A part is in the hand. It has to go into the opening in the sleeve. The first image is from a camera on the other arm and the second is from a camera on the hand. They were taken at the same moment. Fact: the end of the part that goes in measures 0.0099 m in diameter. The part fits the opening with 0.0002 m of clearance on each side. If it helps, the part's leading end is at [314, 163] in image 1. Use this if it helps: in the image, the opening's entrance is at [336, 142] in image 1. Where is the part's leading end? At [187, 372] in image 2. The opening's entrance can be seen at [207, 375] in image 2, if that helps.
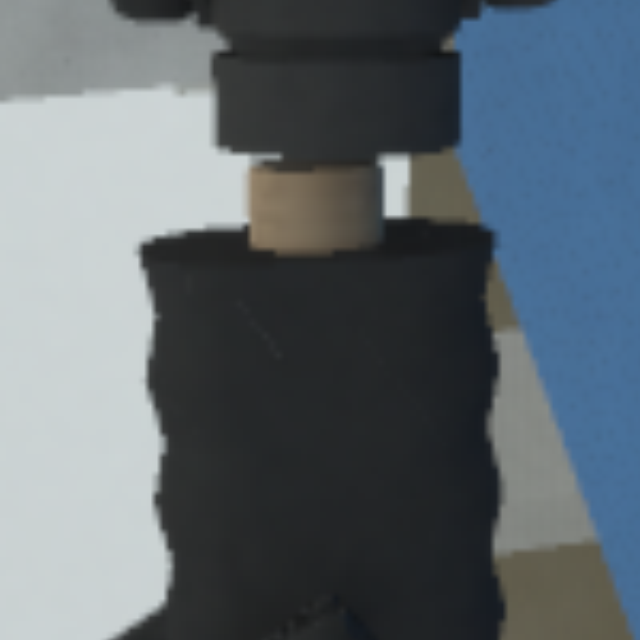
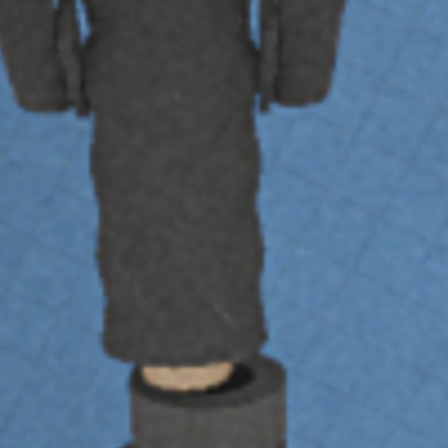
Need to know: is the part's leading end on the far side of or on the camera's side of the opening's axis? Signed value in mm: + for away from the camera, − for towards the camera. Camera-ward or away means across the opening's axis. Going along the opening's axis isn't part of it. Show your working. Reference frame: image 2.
Image 2: tip at [187, 372], opening at [207, 375]
Image 1: tip at [314, 163], opening at [336, 142]
Let g be the gap along the axis, d the offset away from image 2's camera, and s the offset to the right in image 2
s ≈ -2.3 mm
In image 2 it looks 0.4 mm out along the axis: 0.92 g + 0.4 d = 0.4
In image 1 it looks -1.6 mm across the axis (right is positive): 1.0 d - 0.04 s = -1.6
Solving: g = 1.2 mm, d = -1.7 mm
So: -1.7
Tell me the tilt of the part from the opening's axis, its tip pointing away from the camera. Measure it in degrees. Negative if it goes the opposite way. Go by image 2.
-2
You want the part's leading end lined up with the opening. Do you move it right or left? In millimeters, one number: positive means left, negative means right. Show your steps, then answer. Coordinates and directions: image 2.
Tip at [187, 372], opening at [207, 375]
Gap along the axis ≈ 1.2 mm
Pushed straight in, it lands at [187, 382]
Its miss has a component of 20.0 px left
Scale that way ≈ 8.83 px/mm
Offset = 20.0 / 8.83 = 2.3 mm
So: -2.3
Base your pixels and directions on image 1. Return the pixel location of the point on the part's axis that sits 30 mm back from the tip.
[331, 556]
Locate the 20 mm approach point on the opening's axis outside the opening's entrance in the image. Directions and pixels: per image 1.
[337, 404]
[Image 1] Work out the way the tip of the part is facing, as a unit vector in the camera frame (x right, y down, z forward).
[-0.04, -0.99, -0.10]
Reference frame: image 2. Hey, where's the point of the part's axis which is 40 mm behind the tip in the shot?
[169, 14]
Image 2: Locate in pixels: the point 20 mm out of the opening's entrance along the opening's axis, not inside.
[203, 207]
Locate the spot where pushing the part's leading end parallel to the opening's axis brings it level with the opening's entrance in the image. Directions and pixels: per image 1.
[313, 146]
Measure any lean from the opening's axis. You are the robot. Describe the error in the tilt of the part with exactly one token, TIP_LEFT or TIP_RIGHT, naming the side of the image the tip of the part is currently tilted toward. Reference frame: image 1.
TIP_LEFT
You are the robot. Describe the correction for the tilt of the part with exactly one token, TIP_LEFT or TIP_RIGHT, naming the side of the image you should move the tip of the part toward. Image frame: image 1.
TIP_RIGHT
